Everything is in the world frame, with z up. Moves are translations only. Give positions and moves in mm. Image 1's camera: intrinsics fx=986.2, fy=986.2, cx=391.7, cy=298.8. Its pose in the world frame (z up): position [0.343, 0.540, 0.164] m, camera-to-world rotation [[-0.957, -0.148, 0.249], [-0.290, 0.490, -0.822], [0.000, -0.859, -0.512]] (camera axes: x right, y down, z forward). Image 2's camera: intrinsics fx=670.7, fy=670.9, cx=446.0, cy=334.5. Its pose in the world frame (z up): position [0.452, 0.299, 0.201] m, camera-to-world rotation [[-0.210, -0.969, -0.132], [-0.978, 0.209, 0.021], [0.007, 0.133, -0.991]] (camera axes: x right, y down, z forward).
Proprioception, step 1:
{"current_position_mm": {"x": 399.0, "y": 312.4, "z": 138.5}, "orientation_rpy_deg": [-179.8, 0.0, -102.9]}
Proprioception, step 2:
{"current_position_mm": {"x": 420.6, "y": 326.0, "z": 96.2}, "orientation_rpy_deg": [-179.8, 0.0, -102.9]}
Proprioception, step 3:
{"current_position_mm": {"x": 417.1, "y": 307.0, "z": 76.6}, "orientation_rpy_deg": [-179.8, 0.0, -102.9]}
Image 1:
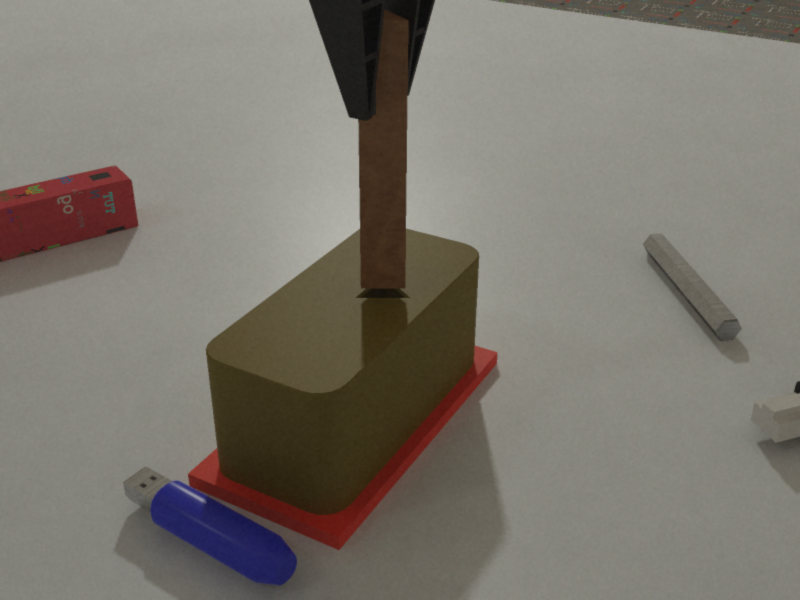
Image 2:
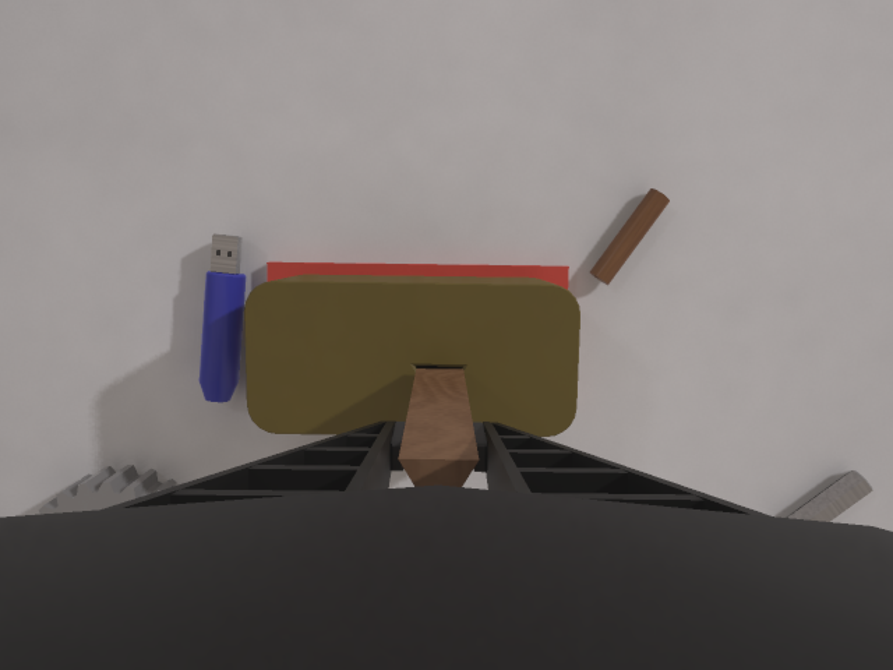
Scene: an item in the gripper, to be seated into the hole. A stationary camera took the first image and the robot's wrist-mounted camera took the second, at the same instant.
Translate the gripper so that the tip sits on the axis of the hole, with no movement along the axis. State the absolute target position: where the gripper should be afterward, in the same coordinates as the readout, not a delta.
{"x": 417.2, "y": 307.2, "z": 76.6}
